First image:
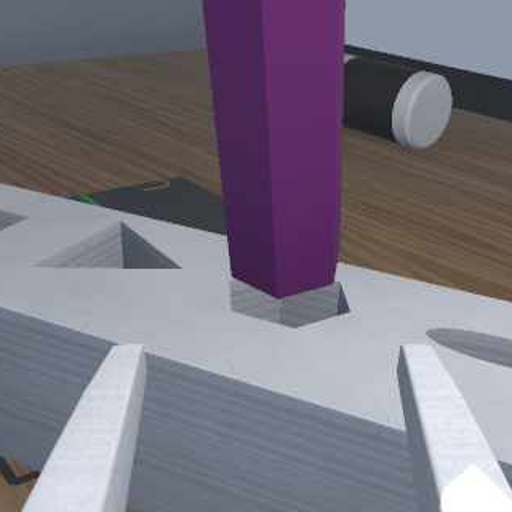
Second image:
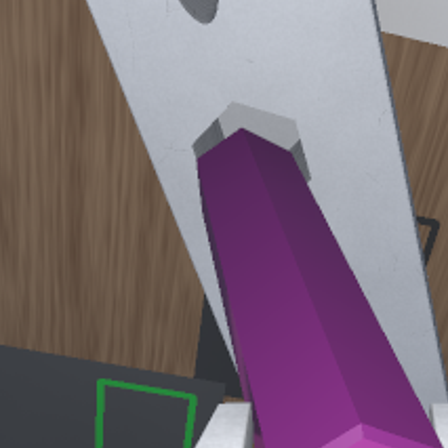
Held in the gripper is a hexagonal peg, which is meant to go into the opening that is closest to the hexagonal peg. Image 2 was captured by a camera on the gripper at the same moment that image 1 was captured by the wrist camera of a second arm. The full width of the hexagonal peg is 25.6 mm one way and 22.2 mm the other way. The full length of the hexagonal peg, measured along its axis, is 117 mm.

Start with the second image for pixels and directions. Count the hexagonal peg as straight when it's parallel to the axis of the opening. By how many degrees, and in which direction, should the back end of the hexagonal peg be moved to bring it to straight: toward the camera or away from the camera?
7°, away from the camera
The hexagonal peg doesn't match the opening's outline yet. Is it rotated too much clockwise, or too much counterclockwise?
It's rotated too much clockwise.
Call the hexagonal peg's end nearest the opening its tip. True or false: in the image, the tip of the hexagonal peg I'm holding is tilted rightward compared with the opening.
False
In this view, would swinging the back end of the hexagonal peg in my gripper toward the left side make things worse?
No
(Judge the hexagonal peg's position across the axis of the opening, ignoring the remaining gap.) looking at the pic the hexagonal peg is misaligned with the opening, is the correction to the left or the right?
to the right
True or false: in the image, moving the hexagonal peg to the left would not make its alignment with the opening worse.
False
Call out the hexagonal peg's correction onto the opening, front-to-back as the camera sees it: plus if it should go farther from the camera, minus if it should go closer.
-2.2 mm
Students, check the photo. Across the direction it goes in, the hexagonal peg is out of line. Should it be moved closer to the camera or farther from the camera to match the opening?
Closer
